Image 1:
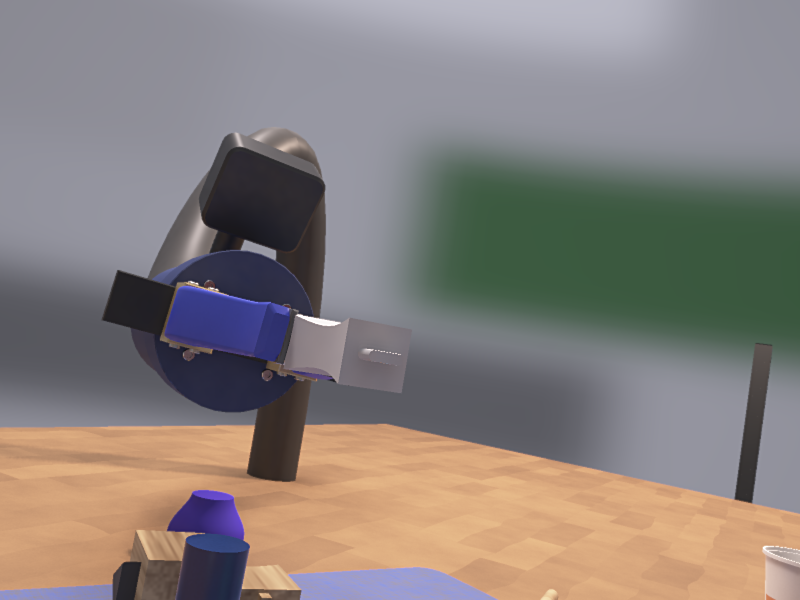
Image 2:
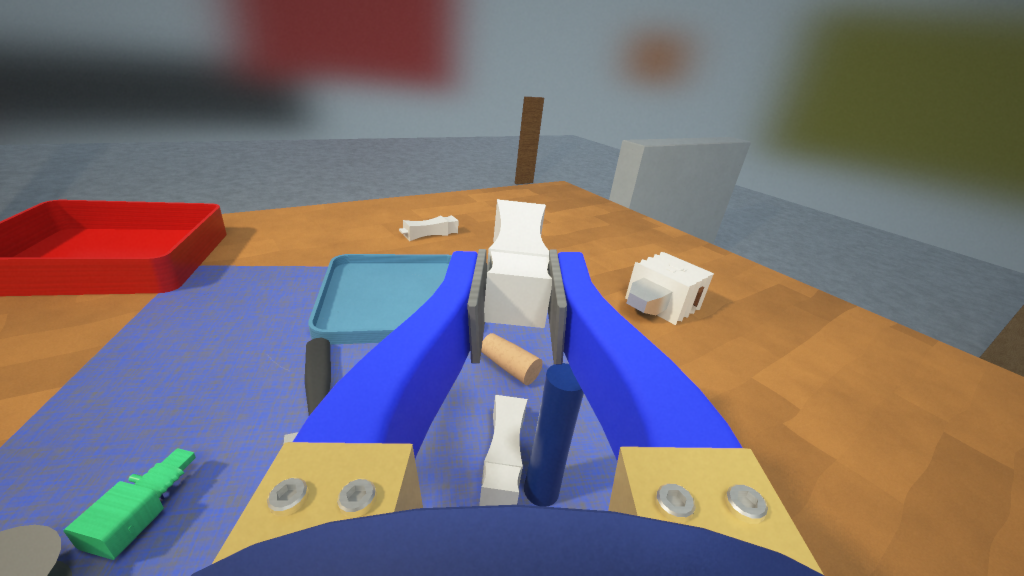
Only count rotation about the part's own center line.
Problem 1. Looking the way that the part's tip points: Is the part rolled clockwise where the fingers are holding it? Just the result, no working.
yes
